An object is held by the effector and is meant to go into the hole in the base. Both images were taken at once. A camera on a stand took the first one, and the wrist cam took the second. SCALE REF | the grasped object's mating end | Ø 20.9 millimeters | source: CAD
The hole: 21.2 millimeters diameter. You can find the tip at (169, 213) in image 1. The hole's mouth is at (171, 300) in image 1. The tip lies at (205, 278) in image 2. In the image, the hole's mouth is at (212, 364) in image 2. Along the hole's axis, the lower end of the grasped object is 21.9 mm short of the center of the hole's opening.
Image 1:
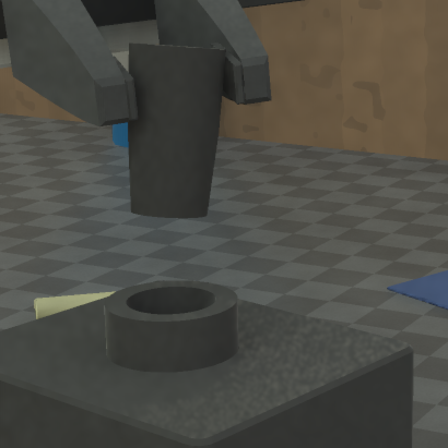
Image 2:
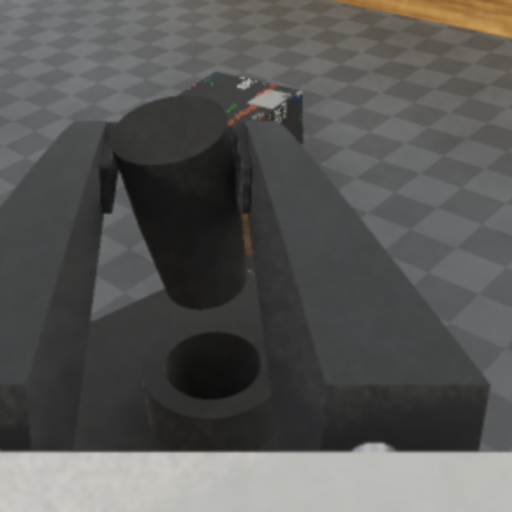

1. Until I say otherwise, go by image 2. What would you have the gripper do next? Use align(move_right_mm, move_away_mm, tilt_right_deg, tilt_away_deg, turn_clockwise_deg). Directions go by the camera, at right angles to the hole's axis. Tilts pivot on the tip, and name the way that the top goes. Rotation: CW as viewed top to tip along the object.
align(-0.2, -1.9, 6, 6, 0)
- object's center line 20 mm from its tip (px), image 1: (173, 127)
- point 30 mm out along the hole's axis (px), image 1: (167, 177)
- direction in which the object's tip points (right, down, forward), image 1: [-0.07, 0.99, 0.11]
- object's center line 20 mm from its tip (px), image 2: (187, 206)
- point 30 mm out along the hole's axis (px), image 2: (202, 252)
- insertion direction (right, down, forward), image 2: [0.09, 0.88, 0.46]
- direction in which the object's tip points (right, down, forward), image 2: [0.20, 0.81, 0.55]
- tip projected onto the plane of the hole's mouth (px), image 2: (213, 358)
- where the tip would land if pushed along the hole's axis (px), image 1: (172, 302)
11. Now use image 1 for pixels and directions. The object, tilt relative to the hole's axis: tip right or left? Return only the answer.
left
